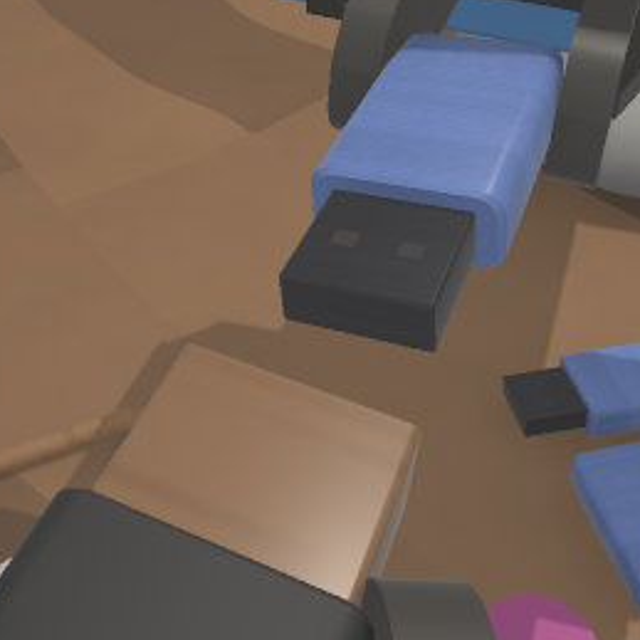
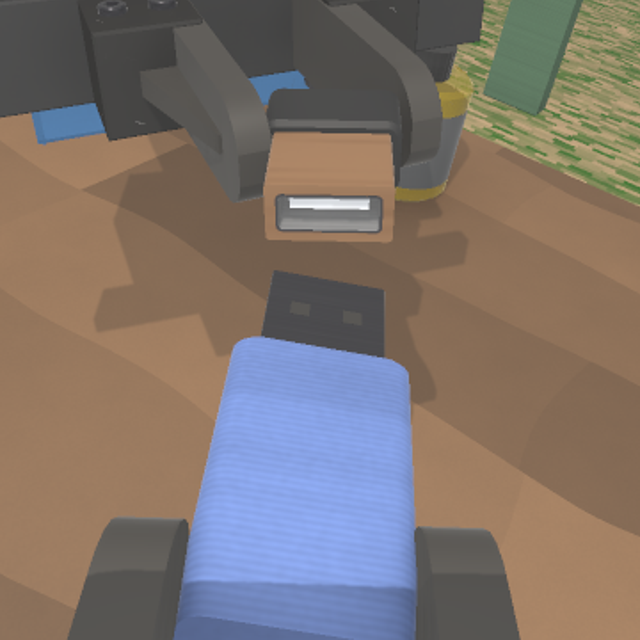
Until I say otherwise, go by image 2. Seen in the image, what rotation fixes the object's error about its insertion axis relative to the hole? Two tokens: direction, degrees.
anticlockwise 10

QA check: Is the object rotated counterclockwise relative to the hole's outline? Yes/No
No

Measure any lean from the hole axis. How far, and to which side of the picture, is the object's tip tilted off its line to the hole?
2° to the right

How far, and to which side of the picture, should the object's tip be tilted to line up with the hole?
2° to the left

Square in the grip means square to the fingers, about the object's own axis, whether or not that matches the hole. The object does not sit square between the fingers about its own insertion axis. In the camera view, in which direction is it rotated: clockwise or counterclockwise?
Clockwise

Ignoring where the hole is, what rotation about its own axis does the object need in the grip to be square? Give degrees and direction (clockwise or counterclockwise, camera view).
8° counterclockwise

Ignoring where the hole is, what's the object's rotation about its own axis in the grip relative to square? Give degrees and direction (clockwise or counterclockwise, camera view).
8° clockwise

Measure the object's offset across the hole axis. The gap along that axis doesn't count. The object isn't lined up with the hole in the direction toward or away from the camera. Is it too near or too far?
Too far
